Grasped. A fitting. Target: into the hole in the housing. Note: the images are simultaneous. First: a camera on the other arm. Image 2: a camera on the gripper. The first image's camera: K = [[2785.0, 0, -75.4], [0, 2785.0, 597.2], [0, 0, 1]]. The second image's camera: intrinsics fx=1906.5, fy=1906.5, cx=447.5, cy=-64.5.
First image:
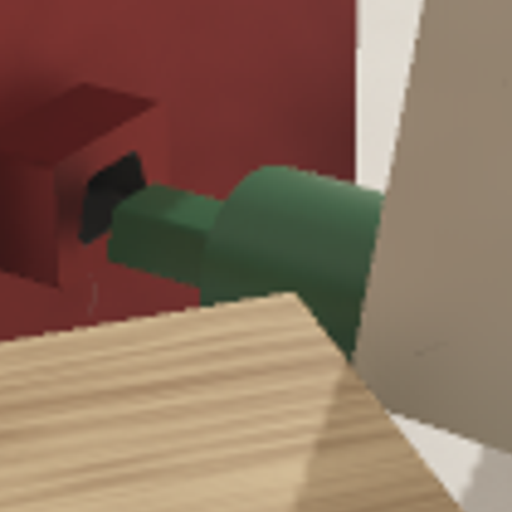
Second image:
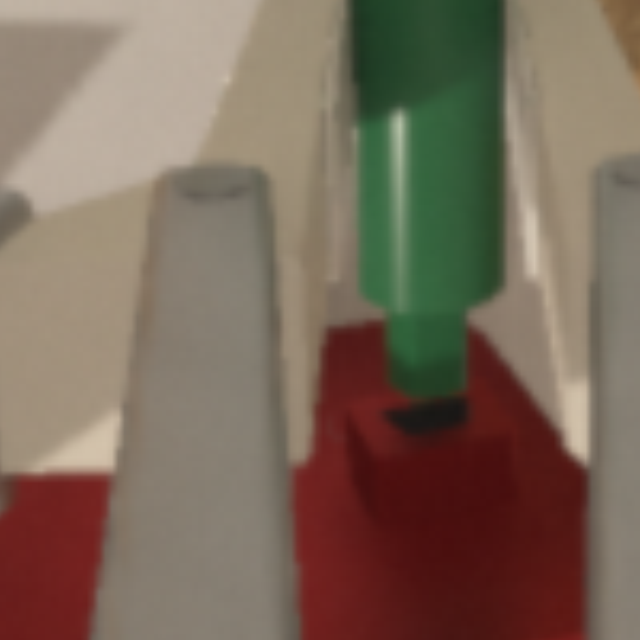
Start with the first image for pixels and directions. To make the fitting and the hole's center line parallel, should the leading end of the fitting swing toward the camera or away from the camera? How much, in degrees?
0°
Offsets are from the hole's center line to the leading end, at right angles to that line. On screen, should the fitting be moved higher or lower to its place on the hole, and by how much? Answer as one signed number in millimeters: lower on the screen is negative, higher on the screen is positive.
+1.2 mm
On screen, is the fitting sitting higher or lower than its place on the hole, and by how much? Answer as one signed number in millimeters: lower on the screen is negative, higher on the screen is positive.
-1.2 mm
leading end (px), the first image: (134,218)
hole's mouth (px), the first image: (113,195)
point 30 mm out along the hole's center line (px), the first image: (471,294)
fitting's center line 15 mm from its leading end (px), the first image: (307,267)
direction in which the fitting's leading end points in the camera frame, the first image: [-0.76, -0.31, 0.57]
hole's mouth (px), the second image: (430,416)
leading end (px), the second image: (432,386)
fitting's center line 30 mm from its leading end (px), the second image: (429,78)
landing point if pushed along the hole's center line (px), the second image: (433,409)
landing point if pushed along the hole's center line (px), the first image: (109,211)
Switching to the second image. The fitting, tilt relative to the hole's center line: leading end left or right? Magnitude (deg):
0°
